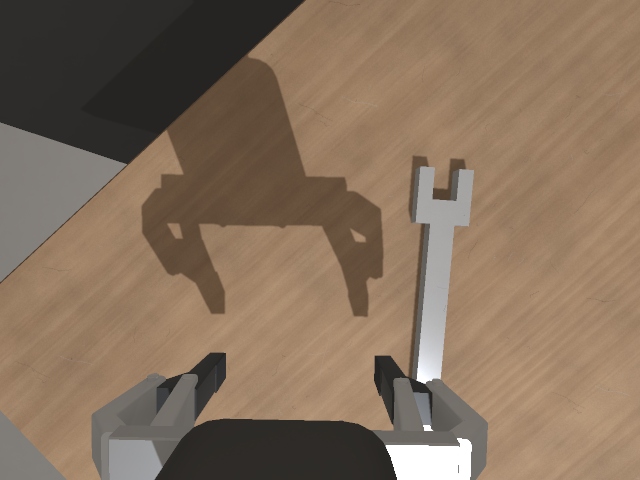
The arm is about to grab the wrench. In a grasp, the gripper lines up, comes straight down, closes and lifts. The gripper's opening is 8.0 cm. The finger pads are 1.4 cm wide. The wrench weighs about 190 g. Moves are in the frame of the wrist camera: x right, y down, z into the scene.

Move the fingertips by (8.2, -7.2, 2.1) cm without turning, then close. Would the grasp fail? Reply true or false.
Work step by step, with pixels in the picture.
Open fingertips: (370, 232) and (500, 235)
Their height above the table: 0.5 cm
Way in: clear.
The fingers overlap it by 0.4 cm from their tips.
Width at the pads: 3.1 cm
Once gripped, the pads press on it head-on.
Weight: about 190 g
Center of mass: (432, 298), 4.2 cm horizontally from the middle of where it's gripped
The pads can hold that.
Answer: false
